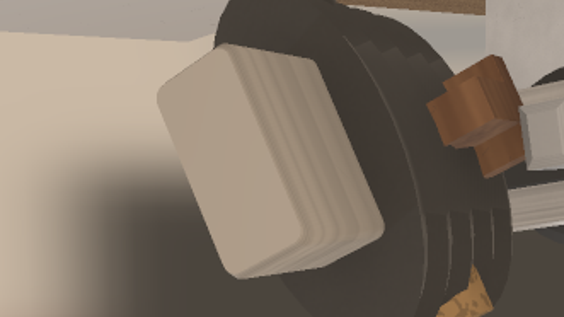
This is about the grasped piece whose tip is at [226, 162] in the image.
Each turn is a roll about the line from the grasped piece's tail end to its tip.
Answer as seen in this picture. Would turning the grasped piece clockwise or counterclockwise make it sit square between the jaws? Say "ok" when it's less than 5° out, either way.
Clockwise
